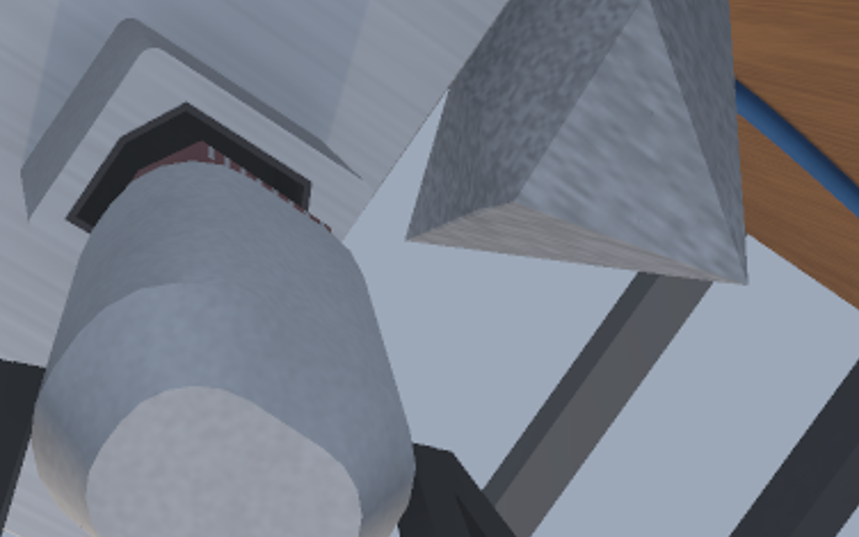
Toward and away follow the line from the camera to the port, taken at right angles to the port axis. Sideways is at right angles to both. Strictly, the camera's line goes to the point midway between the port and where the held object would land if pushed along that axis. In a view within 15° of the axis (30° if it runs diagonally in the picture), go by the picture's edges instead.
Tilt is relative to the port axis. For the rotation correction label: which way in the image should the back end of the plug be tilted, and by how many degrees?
Right, 10°
